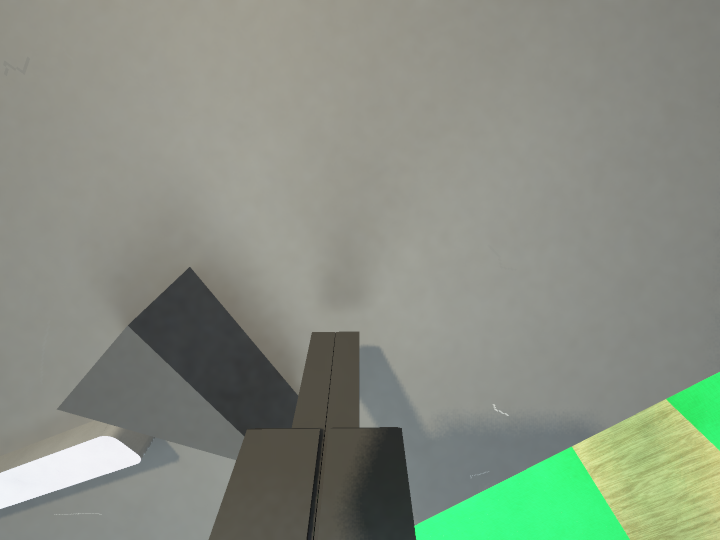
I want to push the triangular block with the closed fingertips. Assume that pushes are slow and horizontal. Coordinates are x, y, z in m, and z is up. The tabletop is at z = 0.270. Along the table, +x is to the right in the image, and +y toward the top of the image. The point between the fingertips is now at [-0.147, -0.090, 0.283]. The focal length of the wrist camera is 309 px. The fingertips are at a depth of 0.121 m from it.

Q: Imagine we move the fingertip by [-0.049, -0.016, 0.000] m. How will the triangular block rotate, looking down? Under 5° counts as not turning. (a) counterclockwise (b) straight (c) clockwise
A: c

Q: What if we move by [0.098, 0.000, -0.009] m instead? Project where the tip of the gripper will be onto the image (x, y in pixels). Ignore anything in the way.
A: [571, 325]

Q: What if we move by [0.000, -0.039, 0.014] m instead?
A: [337, 437]

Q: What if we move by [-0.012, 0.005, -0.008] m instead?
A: [308, 317]
